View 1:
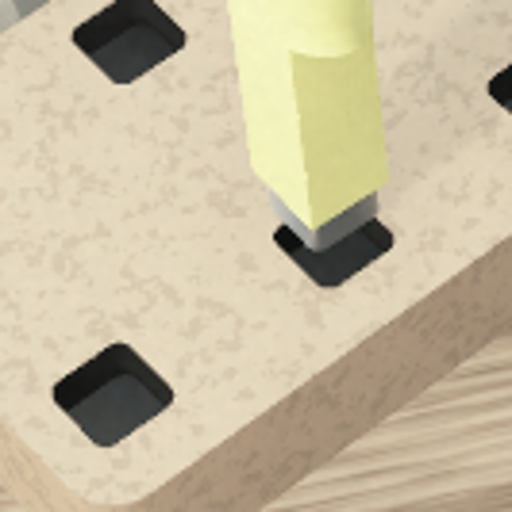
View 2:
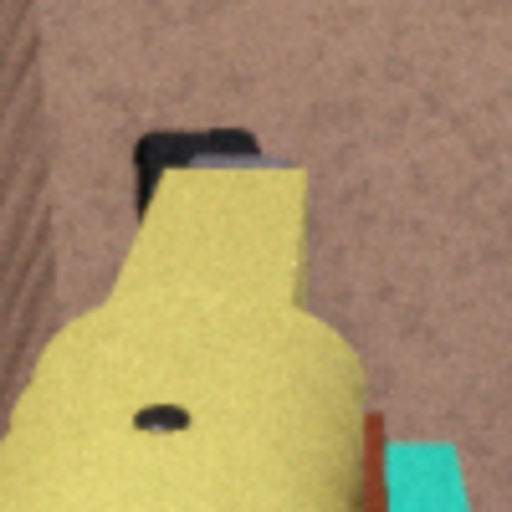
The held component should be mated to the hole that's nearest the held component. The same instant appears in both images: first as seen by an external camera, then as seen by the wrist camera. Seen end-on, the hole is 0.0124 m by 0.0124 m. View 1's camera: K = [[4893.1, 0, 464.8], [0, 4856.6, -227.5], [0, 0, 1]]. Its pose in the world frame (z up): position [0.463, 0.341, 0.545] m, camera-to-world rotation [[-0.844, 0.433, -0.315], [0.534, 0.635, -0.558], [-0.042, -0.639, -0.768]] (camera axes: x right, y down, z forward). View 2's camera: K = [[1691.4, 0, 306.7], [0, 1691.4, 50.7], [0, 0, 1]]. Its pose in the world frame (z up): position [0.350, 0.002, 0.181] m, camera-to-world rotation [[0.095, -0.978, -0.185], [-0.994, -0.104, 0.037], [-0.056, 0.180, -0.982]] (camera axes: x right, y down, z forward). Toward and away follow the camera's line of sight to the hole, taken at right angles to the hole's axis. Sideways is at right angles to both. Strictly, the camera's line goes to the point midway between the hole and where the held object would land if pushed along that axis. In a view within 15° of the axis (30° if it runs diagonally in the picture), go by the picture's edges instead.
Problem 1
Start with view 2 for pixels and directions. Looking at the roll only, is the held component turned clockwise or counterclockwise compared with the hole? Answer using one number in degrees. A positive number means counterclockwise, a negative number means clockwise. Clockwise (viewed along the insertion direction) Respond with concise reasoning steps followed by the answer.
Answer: Across its leading end, its midline runs from [189, 209] to [294, 210]
Matched to the hole, that would run from [189, 211] to [294, 208]
So it's rolled about 2° clockwise
Final answer: -2
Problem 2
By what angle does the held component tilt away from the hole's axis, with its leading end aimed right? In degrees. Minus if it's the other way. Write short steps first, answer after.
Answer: Leading end at [241, 209]
50 mm back along its center line: [193, 412]
If it were straight, that would be at [174, 406]
The difference has a component of 20.4 px right
At about 14.47 px/mm, that's 20.4 / 14.47 = 1.4 mm
Its rear end leans asin(1.4 / 50) = 2° that way, so its leading end points left
Final answer: -2
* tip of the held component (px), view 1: [324, 209]
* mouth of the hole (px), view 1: [334, 238]
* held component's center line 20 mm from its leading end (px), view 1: [313, 116]
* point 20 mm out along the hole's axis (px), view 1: [324, 149]
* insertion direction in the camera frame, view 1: [0.04, 0.64, 0.77]
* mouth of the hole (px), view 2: [198, 191]
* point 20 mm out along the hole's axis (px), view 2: [171, 251]
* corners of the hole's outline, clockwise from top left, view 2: [132, 131], [259, 128], [264, 251], [139, 253]
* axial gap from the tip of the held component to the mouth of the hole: 0.3 mm
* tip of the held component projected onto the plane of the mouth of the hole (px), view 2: [242, 208]
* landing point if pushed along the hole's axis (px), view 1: [325, 210]
